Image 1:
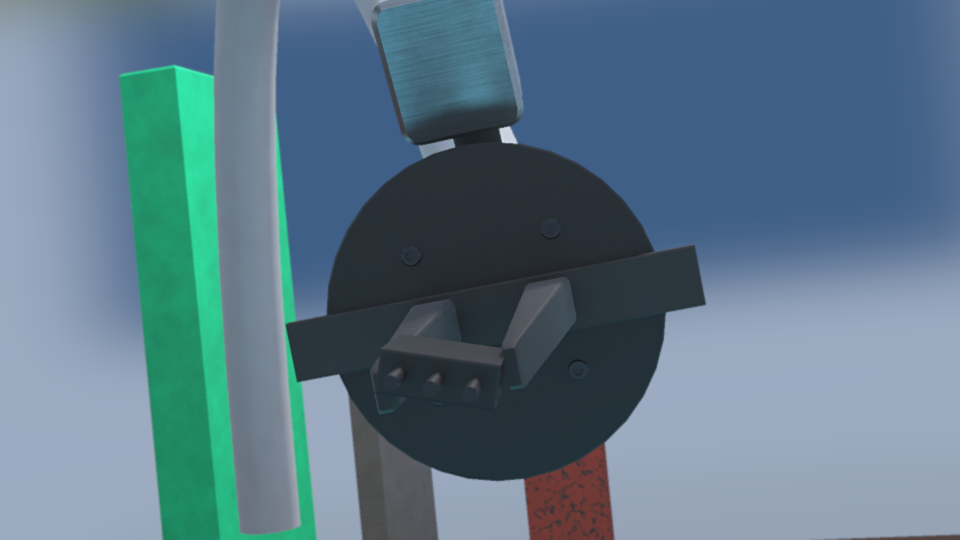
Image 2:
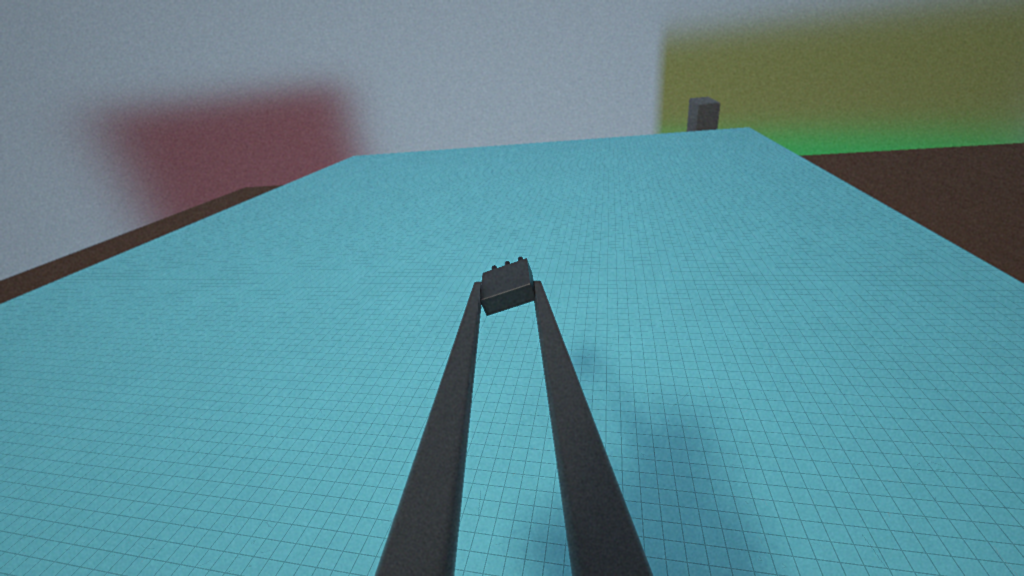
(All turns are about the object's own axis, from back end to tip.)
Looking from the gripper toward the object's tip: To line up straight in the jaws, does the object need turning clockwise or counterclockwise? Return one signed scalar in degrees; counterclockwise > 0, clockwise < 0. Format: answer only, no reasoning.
-19

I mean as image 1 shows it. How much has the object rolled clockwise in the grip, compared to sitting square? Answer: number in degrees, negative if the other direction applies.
19

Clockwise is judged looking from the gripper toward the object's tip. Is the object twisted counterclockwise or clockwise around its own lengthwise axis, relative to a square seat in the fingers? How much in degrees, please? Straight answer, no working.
Counterclockwise, 19°

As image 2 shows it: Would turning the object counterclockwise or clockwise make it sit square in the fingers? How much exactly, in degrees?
Clockwise, 19°

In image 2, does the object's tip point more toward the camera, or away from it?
Away
